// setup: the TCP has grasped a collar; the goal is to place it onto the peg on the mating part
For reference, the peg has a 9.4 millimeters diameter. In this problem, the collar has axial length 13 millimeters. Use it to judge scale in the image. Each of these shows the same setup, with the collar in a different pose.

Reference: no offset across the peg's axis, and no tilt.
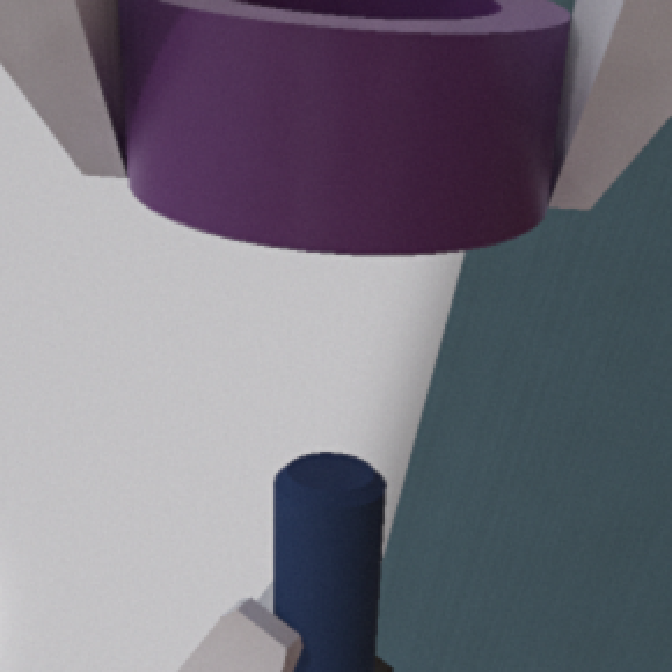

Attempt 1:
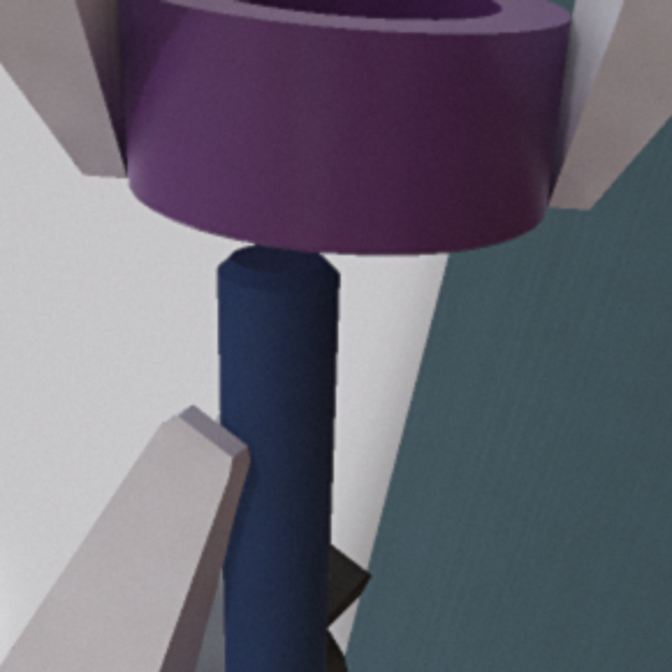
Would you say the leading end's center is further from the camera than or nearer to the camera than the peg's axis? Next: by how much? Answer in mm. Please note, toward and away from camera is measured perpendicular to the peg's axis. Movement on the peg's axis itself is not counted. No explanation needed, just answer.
nearer, 1.4 mm
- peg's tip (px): [279, 258]
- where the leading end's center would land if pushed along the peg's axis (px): [337, 267]

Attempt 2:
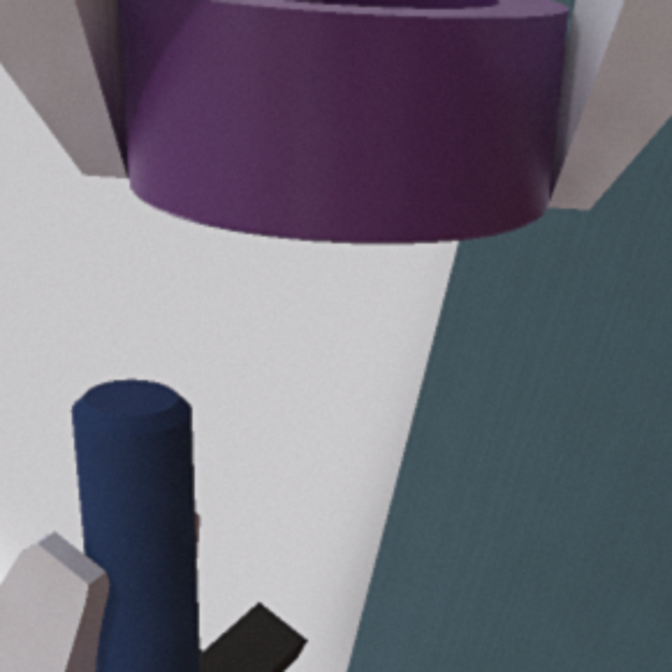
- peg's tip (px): [131, 396]
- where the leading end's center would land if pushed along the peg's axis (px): [334, 405]

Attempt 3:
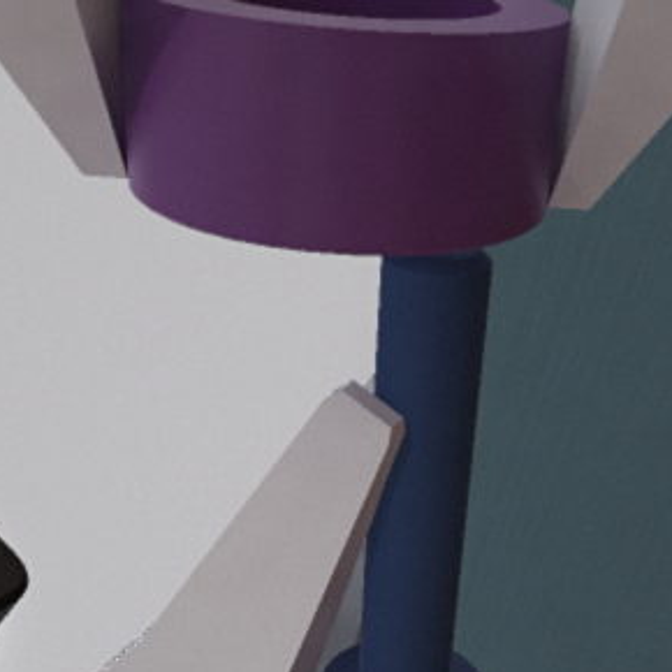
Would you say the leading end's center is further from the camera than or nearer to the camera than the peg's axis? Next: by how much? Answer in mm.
nearer, 10.8 mm
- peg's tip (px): [438, 245]
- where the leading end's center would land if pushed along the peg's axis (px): [337, 279]

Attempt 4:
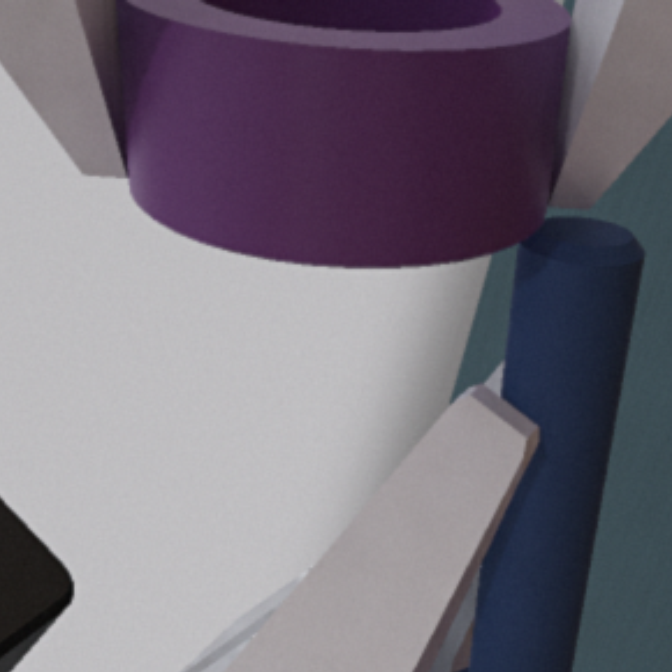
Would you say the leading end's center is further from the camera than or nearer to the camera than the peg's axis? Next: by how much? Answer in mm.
further, 0.6 mm
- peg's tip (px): [583, 230]
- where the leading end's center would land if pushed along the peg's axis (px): [340, 206]

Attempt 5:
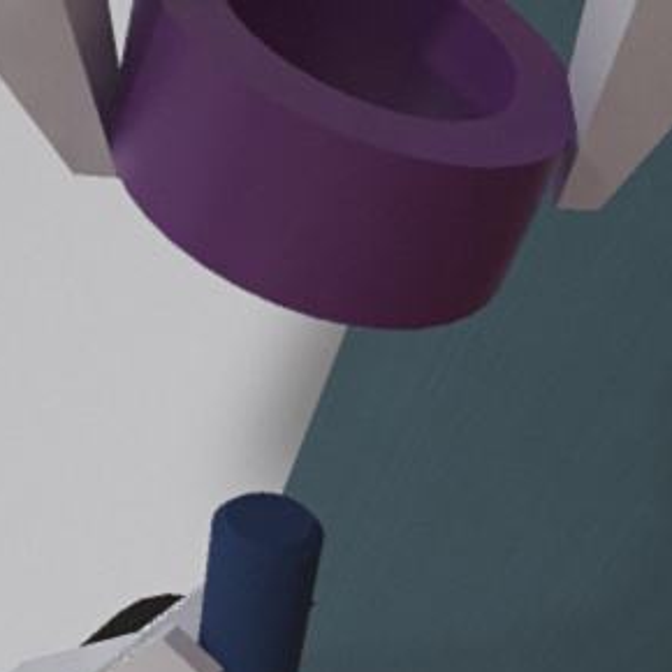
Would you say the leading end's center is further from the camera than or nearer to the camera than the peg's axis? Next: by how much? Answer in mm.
further, 6.8 mm
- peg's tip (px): [270, 518]
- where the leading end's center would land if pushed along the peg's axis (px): [275, 471]

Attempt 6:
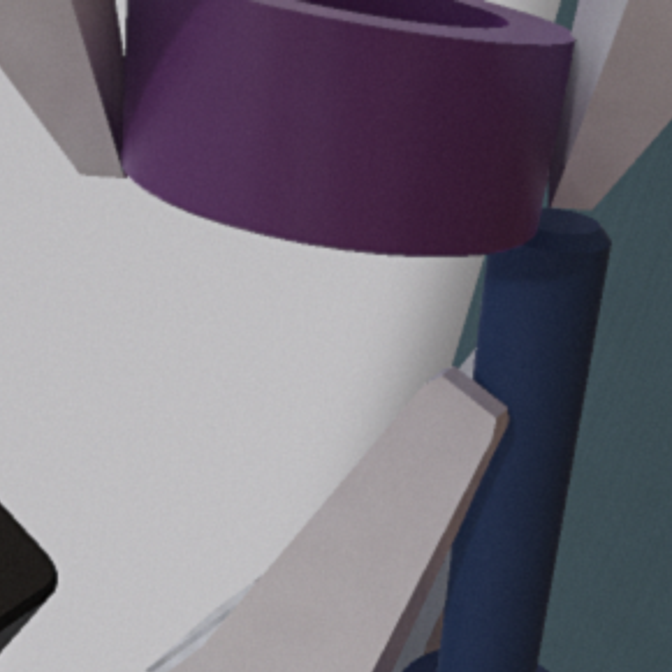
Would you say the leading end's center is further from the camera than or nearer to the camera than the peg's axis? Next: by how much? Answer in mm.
nearer, 3.9 mm
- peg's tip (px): [553, 220]
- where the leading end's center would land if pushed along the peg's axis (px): [333, 209]

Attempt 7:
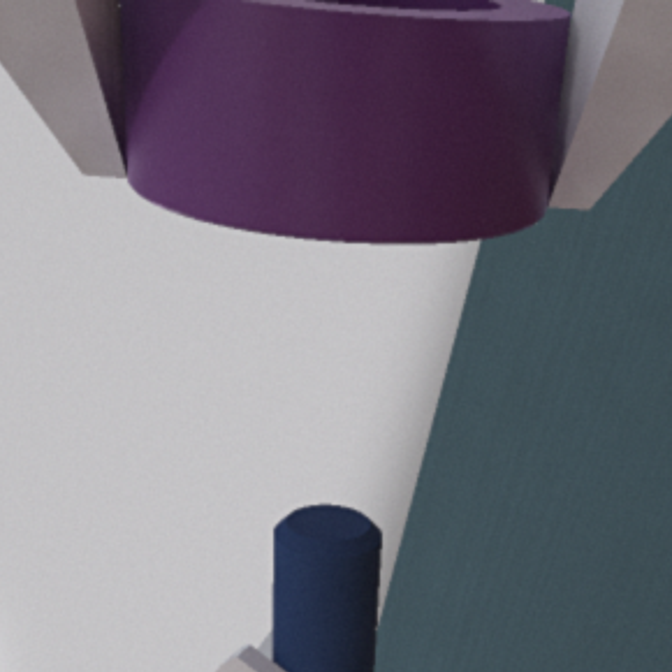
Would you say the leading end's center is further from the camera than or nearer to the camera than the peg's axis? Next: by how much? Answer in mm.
nearer, 1.9 mm
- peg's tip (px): [328, 522]
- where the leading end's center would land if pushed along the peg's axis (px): [328, 531]
